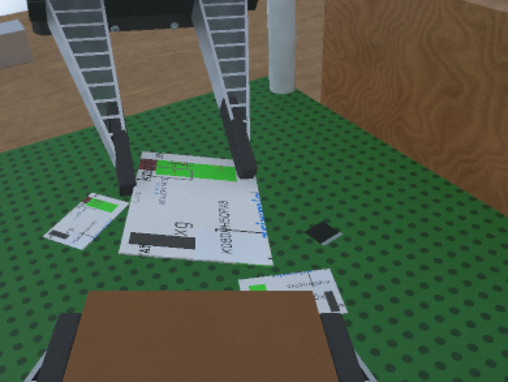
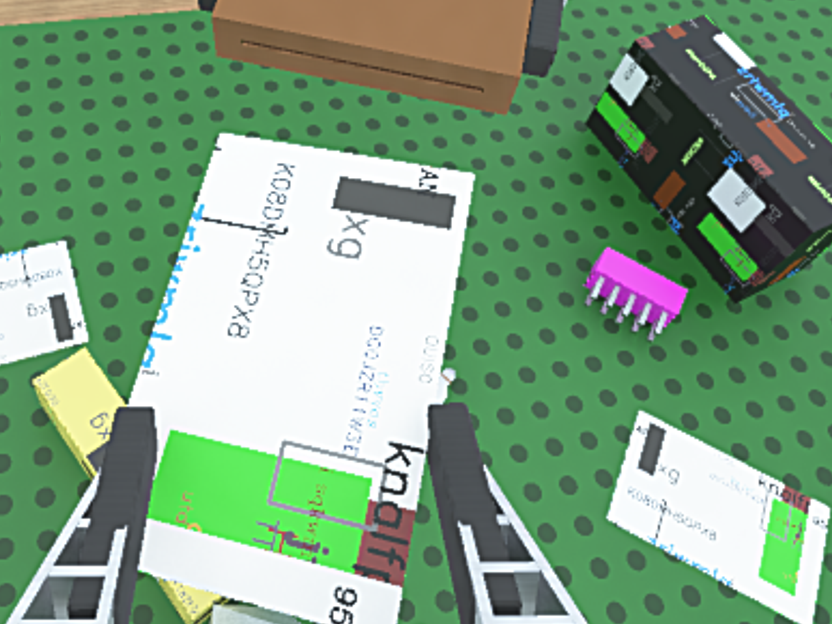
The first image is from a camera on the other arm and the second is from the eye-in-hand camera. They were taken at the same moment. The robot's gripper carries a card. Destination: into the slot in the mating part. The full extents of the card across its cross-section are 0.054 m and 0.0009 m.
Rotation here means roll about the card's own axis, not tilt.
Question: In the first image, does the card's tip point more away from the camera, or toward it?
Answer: toward
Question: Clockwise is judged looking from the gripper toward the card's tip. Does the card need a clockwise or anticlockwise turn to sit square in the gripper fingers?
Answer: clockwise
